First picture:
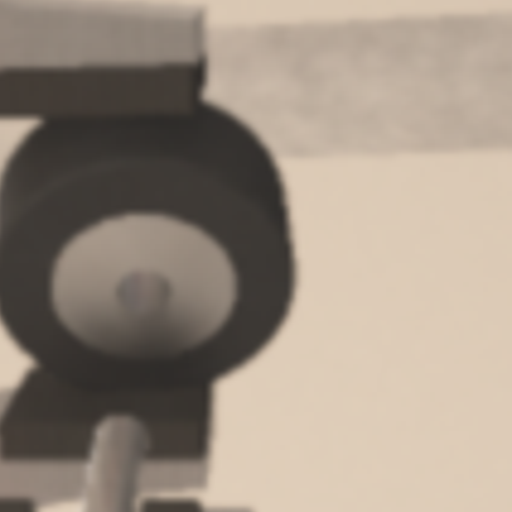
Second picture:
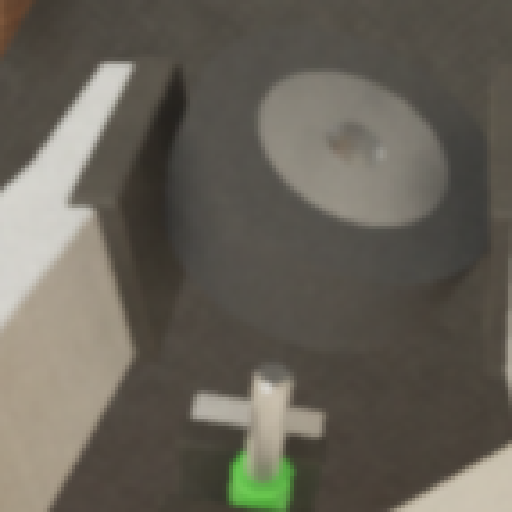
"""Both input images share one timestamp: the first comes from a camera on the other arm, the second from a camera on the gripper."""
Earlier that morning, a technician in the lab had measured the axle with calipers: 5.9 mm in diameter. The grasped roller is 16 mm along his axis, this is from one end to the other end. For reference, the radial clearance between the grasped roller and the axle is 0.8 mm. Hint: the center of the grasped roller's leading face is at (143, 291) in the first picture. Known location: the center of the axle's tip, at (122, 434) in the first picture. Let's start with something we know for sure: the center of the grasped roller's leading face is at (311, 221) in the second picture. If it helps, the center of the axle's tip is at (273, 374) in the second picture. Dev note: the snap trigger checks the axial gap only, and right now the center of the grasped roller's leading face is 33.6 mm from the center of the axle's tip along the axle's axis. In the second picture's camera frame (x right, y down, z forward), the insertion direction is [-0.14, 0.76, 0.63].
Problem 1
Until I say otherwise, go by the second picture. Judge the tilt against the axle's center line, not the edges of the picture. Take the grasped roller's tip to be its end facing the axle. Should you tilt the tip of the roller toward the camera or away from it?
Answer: toward
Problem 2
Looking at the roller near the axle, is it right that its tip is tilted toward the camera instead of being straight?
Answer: No
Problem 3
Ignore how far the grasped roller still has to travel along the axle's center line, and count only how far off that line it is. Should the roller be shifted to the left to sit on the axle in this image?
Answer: Yes
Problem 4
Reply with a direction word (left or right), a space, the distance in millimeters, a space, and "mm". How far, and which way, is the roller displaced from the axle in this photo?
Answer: right 3 mm
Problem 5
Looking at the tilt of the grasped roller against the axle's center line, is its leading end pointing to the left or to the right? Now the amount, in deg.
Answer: 15 deg left
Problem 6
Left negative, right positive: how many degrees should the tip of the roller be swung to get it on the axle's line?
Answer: 15°
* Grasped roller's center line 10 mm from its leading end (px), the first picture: (142, 244)
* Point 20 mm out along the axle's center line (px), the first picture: (137, 355)
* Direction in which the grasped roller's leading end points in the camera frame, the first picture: [0.04, 0.79, -0.62]
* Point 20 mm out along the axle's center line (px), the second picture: (283, 286)
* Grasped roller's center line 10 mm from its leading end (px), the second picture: (338, 174)
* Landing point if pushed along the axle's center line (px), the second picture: (290, 377)
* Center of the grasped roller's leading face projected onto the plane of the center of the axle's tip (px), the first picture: (120, 414)
